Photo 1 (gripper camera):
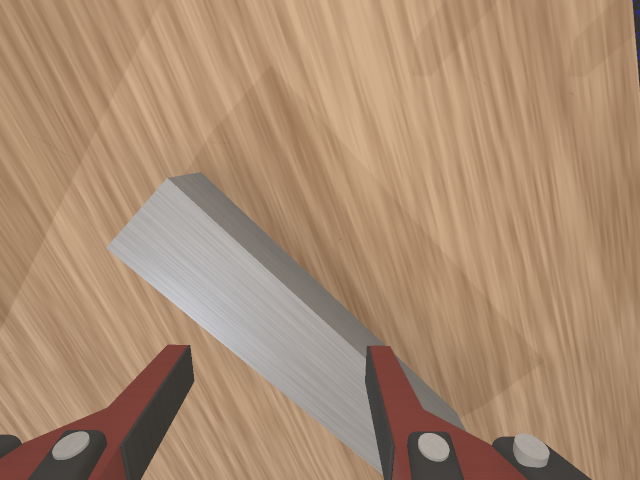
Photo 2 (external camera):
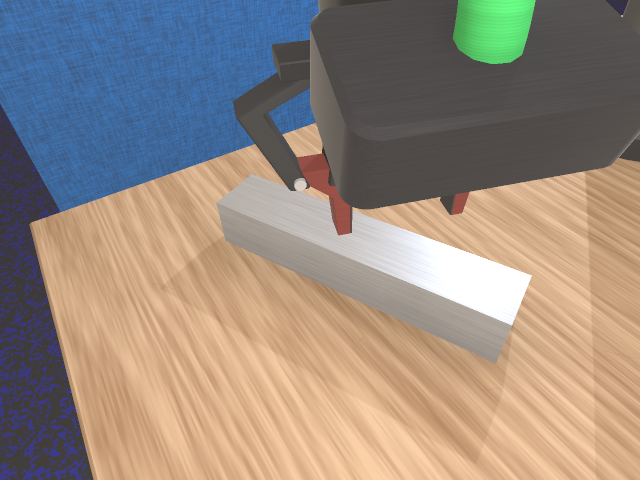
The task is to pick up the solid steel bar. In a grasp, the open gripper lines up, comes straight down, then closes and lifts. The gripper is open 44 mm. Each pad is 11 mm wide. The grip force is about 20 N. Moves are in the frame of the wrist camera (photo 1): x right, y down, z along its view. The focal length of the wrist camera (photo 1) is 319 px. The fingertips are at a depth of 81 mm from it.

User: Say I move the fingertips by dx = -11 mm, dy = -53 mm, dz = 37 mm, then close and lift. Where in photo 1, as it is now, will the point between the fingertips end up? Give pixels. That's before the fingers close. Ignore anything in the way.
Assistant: (263, 182)

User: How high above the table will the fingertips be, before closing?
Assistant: 15 mm

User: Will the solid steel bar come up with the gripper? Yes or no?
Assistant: No

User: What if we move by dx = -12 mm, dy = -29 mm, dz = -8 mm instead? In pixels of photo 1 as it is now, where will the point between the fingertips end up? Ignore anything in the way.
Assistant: (223, 248)

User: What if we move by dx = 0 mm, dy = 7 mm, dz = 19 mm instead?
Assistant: (287, 363)

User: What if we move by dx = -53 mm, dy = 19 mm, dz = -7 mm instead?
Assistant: (45, 459)

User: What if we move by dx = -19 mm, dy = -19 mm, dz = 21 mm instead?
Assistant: (229, 278)
